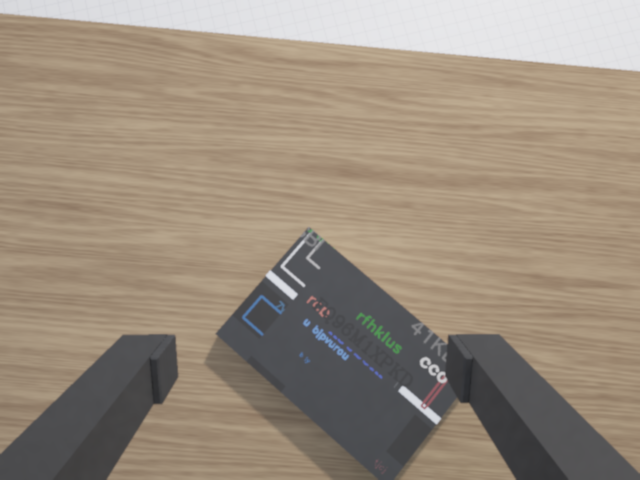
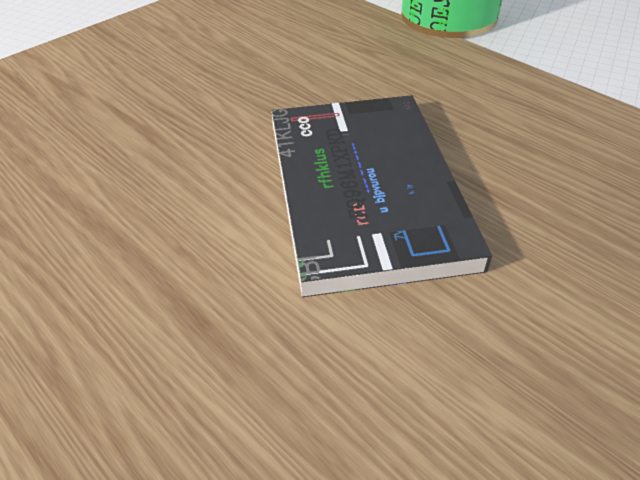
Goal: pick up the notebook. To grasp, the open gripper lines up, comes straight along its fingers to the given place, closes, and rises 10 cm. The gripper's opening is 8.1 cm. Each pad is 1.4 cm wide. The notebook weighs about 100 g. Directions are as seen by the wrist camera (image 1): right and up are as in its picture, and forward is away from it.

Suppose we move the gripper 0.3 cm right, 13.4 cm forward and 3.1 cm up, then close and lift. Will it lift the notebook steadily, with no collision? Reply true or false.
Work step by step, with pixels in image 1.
Open fingertips: (255, 245) and (386, 245)
Their height above the table: 0.8 cm
Way in: clear.
The fingers overlap it by 0.6 cm from their tips.
They meet a corner or a slope.
That's too steep for friction to hold.
Answer: false
